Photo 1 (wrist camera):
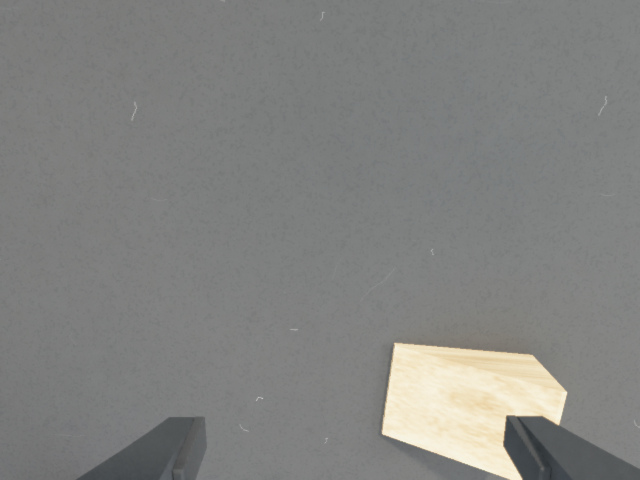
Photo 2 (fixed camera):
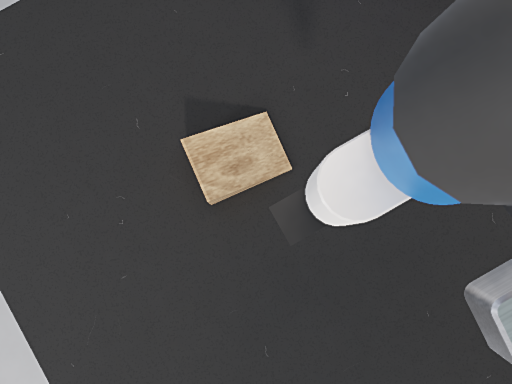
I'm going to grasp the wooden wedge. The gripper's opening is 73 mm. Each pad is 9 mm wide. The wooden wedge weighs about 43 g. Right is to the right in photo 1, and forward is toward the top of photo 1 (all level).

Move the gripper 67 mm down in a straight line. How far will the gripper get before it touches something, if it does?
All the way
